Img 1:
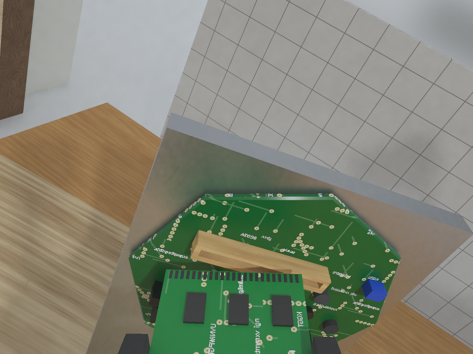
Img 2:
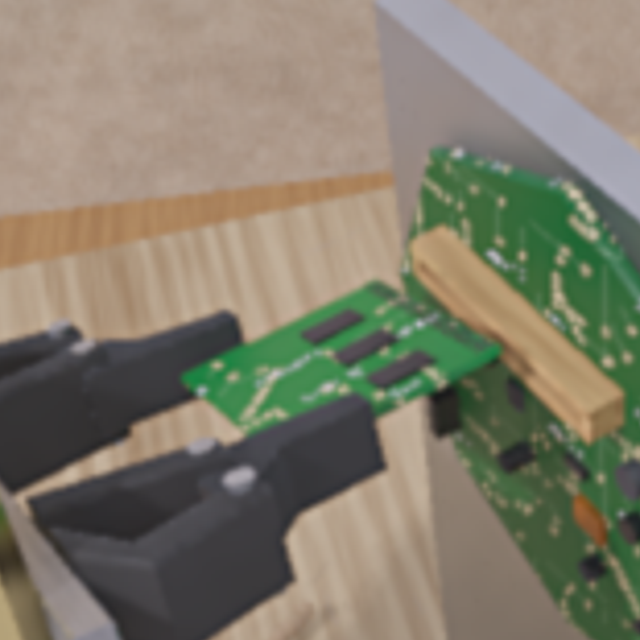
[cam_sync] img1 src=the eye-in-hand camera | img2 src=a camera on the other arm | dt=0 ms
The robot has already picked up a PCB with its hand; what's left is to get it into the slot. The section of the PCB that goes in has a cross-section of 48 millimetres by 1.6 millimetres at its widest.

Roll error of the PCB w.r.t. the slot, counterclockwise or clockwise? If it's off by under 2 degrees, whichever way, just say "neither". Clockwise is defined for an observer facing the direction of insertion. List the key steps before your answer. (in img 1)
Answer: Across its leading end, its midline runs from (167, 270) to (300, 274)
Matched to the slot, that would run from (170, 254) to (293, 289)
So it's rolled about 22° counterclockwise
So: Counterclockwise
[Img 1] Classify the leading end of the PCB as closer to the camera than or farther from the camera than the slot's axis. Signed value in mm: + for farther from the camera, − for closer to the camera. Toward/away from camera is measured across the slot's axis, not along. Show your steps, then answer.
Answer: Img 1: leading end at (233, 272), slot at (262, 270)
Img 2: leading end at (436, 312), slot at (496, 337)
Let g be the gap along the axis, d the offset away from img 1's camera, and s the offset to the right in img 1
s ≈ -10.5 mm
In img 1 it looks 0.2 mm out along the axis: 0.77 g + 0.64 d + 0.03 s = 0.2
In img 2 it looks -8.8 mm across the axis (down is positive): 0.92 d + 0.4 s = -8.8
Solving: g = 4.8 mm, d = -5.0 mm
So: -5.0
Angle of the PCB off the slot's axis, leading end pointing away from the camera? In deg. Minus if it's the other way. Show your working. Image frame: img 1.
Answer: If it were straight, the PCB would be seen about 51° from end-on
It's seen about 52° from end-on
Its back end leans 52 - 51 = 1° farther from the camera, so its leading end points closer to the camera
So: -1
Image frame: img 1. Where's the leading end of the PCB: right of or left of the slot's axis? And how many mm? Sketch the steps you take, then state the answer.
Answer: Leading end at (233, 272), slot at (262, 270)
Gap along the axis ≈ 4.8 mm
Pushed straight in, it lands at (233, 262)
Its miss has a component of 28.6 px left
Scale that way ≈ 2.72 px/mm
Offset = 28.6 / 2.72 = 10.5 mm
So: Left, 10.5 mm
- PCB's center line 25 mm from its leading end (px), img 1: (231, 339)
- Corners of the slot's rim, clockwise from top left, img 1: (201, 249), (323, 283), (319, 289), (197, 256)
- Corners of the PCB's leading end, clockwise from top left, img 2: (378, 278), (500, 343), (502, 352), (380, 285)
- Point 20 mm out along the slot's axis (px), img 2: (399, 387)
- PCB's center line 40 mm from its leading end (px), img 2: (239, 414)
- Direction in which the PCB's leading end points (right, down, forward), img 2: [0.84, -0.46, 0.30]
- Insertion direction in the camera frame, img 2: [0.83, -0.45, 0.33]
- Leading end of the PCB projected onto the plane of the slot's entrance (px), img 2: (458, 301)
